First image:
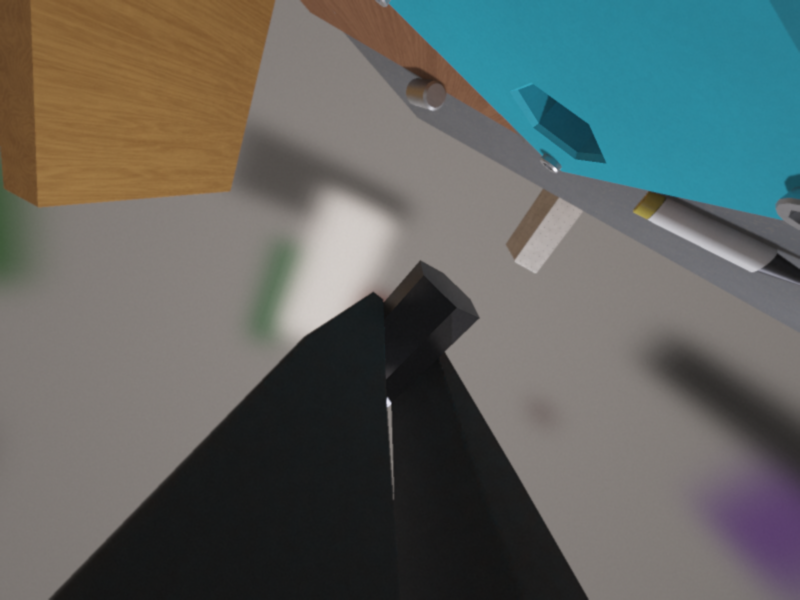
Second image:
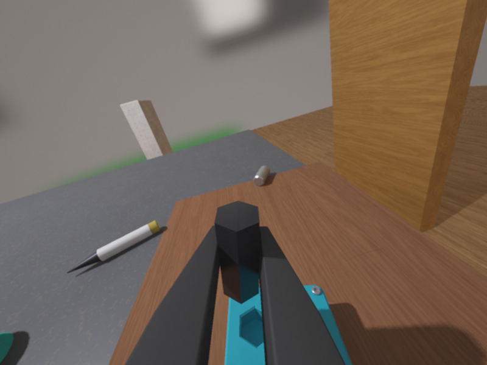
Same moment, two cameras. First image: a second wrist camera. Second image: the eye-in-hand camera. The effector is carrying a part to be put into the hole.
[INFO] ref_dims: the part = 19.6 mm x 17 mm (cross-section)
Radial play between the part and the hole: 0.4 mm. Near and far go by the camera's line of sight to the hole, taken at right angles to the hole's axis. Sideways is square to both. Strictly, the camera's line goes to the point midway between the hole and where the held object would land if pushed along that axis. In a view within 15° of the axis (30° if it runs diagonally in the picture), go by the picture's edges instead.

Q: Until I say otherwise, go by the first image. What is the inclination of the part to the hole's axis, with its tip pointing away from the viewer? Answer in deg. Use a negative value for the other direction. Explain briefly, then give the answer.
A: If it were straight, the part would be seen about 104° from end-on
It's seen about 102° from end-on
Its tail end leans 104 - 102 = 2° toward the viewer, so its tip points away from the viewer
Final answer: 2
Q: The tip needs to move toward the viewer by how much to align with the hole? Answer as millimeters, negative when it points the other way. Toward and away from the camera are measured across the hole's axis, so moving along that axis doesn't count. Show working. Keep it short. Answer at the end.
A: The first image: tip at (449, 288), hole at (556, 126)
The second image: tip at (241, 284), hole at (256, 325)
Let g be the gap along the axis, d the offset away from the first image's camera, and s the offset to the right in the first image
s ≈ 5.8 mm
In the first image it looks 36.3 mm out along the axis: 0.97 g + 0.26 d - 0.01 s = 36.3
In the second image it looks 16.7 mm out along the axis: 0.45 g + 0.84 d - 0.32 s = 16.7
Solving: g = 36.9 mm, d = 2.3 mm
Final answer: 2.3
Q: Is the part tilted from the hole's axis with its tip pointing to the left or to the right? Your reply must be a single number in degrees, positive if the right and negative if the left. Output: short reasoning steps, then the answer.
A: Tip at (449, 288)
20 mm back along its center line: (396, 344)
If it were straight, that would be at (398, 343)
The difference has a component of 1.2 px to the left
At about 3.9 px/mm, that's 1.2 / 3.9 = 0.3 mm
Its tail end leans asin(0.3 / 20) = 1° that way, so its tip points to the right
Final answer: 1
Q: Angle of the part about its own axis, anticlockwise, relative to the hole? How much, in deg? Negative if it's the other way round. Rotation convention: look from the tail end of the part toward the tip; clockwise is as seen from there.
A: 0
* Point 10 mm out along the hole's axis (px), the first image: (516, 172)
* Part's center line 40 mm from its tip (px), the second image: (237, 222)
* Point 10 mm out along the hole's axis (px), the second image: (255, 315)
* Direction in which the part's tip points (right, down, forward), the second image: [0.03, 0.88, 0.47]
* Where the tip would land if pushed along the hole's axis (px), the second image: (245, 325)
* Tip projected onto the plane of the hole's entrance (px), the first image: (577, 149)
